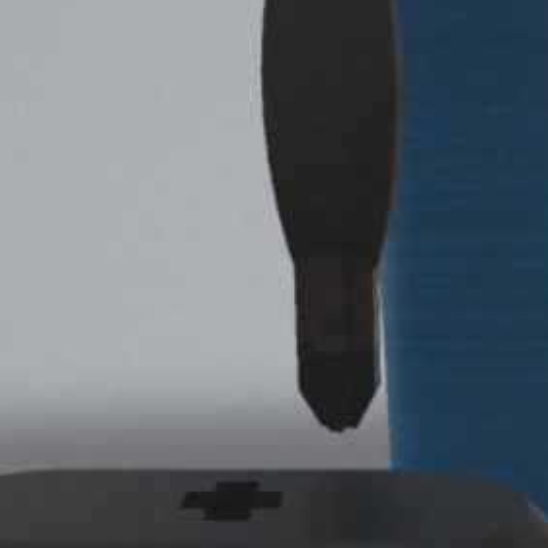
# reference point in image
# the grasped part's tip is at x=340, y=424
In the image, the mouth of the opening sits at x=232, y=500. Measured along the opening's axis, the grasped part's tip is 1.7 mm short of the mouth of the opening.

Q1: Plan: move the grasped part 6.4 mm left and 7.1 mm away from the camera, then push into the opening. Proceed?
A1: No. That move goes the wrong way. Swing the grasped part's back end 6 degrees away from the camera, pivoting on its tip. Twist it 11 degrees counterclockwise, as seen from its back end. Move the grasped part 6.4 mm left and 7.1 mm toward the camera. Then push it straight in.

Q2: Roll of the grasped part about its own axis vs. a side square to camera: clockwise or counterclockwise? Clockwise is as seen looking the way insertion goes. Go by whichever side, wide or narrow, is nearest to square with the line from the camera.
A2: Clockwise

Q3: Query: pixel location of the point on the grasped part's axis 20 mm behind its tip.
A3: x=332, y=100

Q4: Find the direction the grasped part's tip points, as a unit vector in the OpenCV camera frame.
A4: [0.01, 0.96, 0.28]

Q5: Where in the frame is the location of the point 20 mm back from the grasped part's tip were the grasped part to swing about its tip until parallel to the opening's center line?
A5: x=338, y=98

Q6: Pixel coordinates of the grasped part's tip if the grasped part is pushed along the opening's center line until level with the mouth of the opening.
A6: x=340, y=451

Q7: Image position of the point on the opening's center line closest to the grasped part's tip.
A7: x=231, y=469

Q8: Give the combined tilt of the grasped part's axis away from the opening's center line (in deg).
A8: 6 degrees
